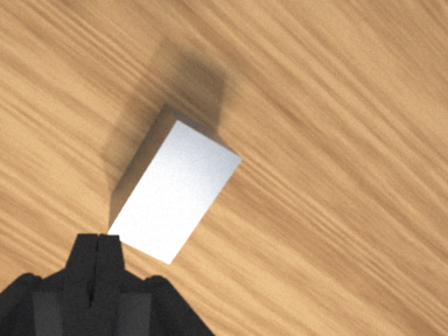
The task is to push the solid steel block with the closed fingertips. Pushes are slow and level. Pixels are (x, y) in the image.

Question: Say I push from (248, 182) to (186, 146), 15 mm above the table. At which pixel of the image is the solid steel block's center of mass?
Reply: (166, 179)

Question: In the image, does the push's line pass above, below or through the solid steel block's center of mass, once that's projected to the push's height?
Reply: Above it

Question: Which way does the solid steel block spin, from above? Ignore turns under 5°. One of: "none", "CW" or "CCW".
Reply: CCW
